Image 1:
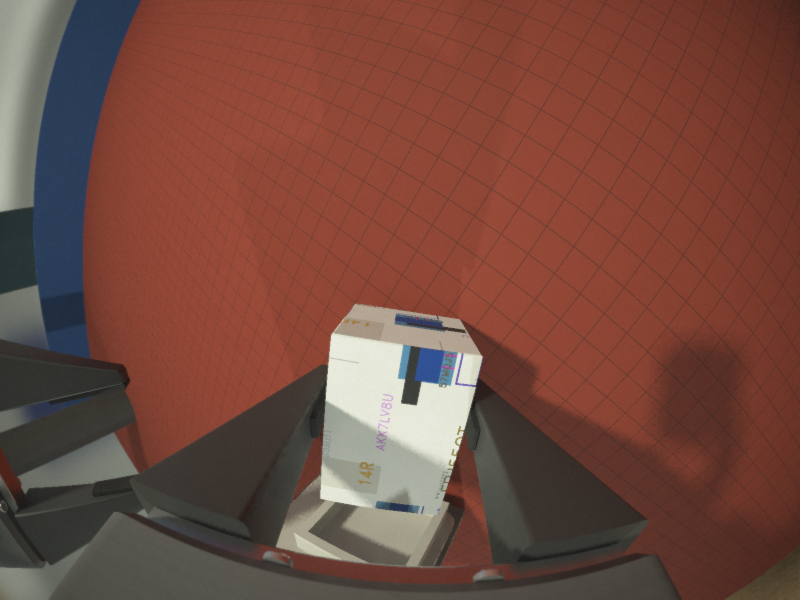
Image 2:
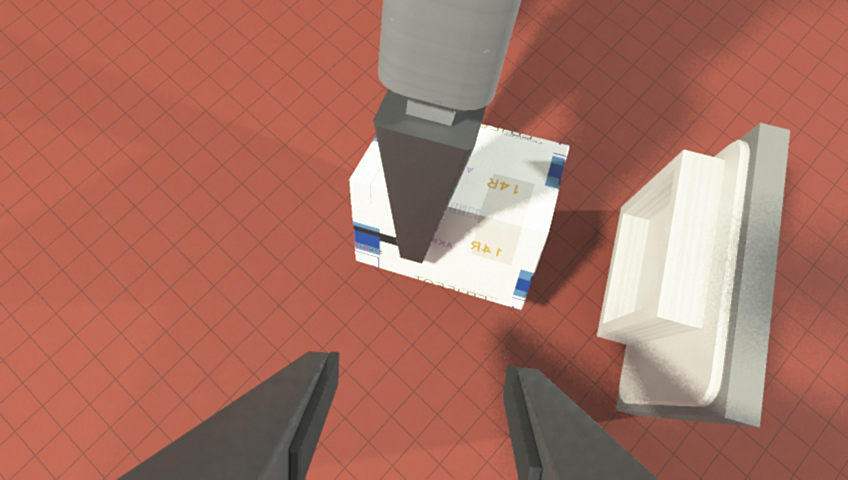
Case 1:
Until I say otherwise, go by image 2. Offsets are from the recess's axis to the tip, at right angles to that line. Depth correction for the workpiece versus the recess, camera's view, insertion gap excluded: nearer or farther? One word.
nearer
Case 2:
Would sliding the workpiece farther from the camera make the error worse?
Yes
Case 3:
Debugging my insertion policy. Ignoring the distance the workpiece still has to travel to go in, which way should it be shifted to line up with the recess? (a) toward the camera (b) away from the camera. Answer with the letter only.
a
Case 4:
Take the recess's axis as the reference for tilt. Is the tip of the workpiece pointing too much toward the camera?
Yes
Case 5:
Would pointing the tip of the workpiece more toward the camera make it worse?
Yes
